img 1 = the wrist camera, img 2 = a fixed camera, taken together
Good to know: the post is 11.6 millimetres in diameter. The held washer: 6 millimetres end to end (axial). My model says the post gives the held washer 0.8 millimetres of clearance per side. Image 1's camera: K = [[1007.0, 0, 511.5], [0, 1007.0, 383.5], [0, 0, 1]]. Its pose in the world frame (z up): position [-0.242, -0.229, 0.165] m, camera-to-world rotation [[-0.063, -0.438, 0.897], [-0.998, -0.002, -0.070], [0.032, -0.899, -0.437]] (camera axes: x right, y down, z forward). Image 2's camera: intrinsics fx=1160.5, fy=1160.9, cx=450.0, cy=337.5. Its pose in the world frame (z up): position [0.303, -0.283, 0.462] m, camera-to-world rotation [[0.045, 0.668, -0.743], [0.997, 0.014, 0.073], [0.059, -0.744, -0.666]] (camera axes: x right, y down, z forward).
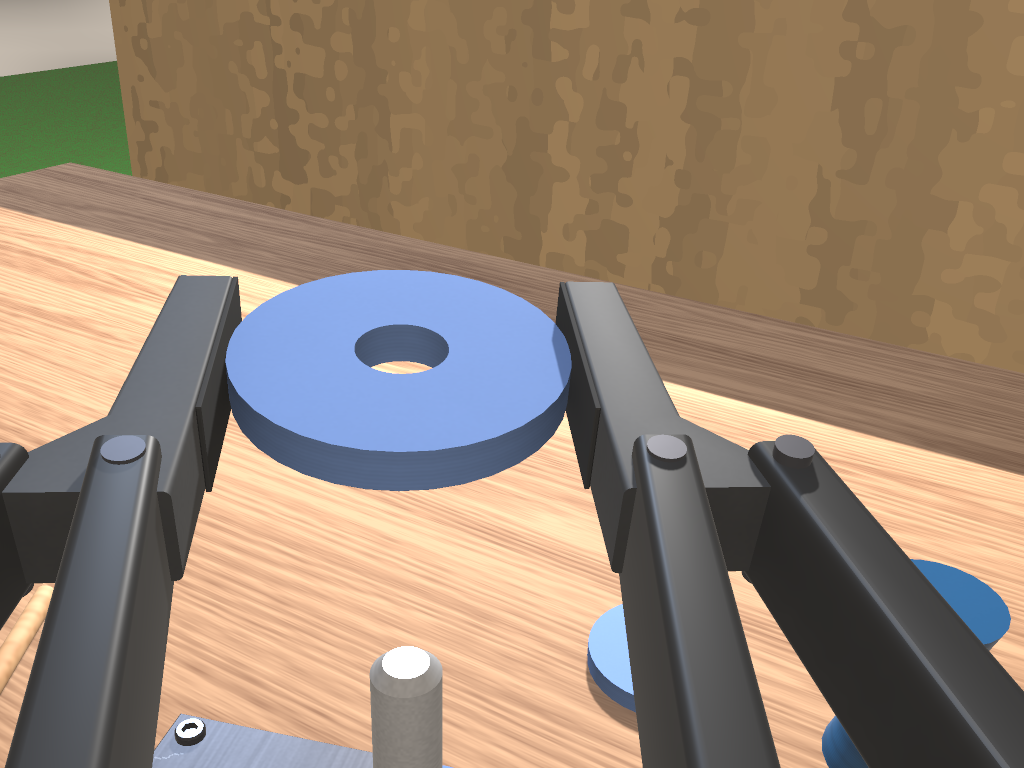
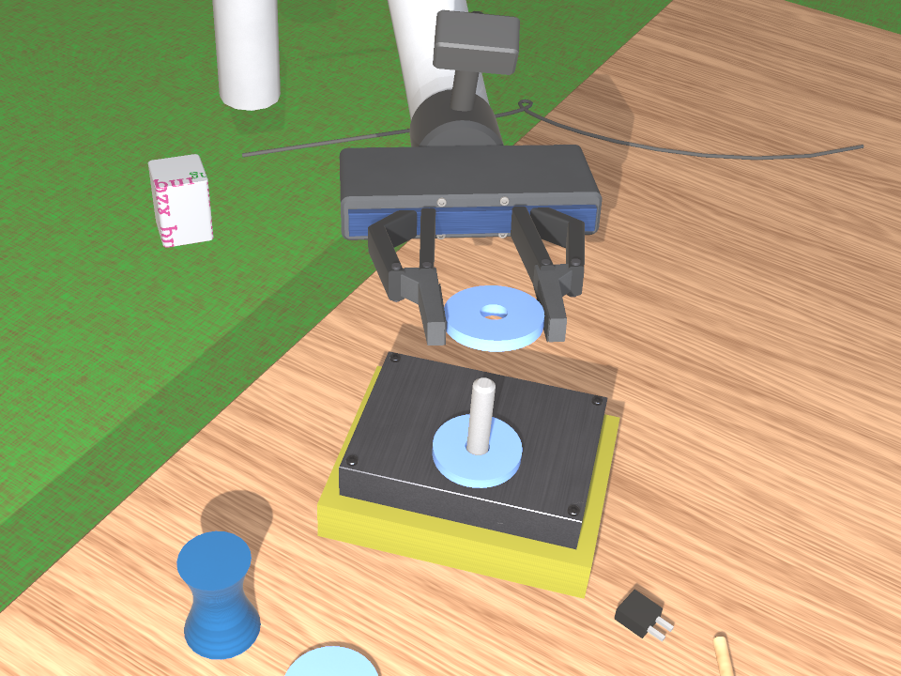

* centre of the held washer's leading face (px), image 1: [401, 385]
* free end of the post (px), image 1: [406, 662]
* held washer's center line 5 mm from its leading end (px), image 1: [401, 356]
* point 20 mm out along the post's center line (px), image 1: [404, 558]
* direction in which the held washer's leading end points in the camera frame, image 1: [-0.07, 0.83, 0.55]
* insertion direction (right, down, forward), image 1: [-0.03, 0.90, 0.44]
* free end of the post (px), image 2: [484, 382]
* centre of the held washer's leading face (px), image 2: [493, 323]
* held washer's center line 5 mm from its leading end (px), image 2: [493, 314]
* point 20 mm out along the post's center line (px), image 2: [487, 353]
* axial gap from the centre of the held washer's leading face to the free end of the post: 45.6 mm
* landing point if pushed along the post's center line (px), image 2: [485, 391]
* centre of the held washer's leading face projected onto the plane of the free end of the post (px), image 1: [405, 636]
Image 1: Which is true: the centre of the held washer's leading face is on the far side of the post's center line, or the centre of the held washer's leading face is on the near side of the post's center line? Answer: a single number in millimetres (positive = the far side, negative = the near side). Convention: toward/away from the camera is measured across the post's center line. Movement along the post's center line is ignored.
6.3
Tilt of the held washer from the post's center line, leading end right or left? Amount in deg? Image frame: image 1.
left, 1.3 degrees
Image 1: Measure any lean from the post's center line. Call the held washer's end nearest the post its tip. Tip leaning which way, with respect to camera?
Away from the camera.
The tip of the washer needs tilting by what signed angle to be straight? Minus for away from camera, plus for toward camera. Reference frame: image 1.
+7.6°
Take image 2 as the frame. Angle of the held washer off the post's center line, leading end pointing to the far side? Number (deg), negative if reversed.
-7.3
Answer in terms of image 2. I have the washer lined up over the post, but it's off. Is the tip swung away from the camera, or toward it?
Toward the camera.
